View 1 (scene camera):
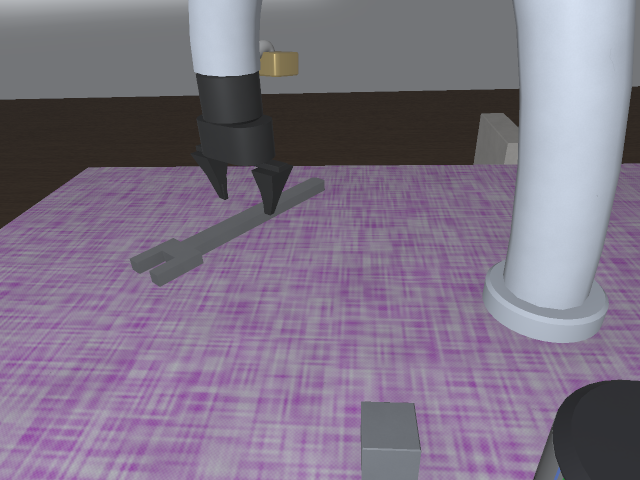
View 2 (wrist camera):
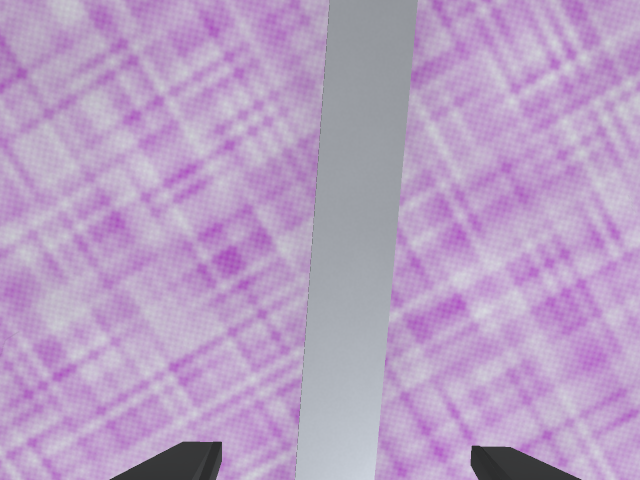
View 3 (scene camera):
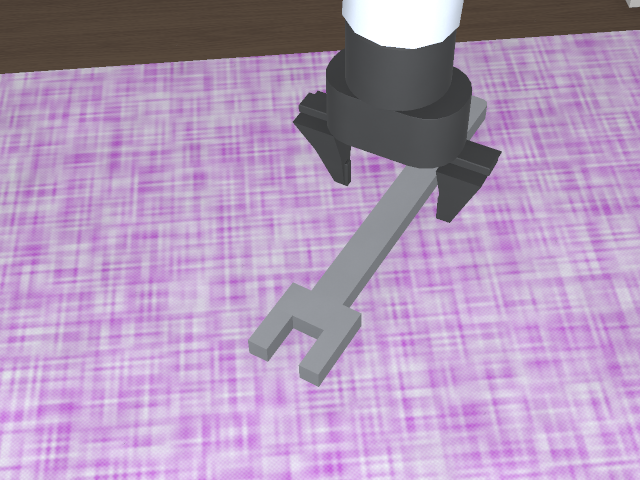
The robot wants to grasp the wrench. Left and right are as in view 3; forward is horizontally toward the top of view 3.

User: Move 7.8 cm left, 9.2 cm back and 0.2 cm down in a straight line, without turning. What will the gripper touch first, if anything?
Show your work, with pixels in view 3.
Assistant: Path of the gripper's tip: (392, 199) to (264, 321)
Height above the table: 2.5 cm to 2.3 cm
Nothing is in the way.
Answer: Nothing
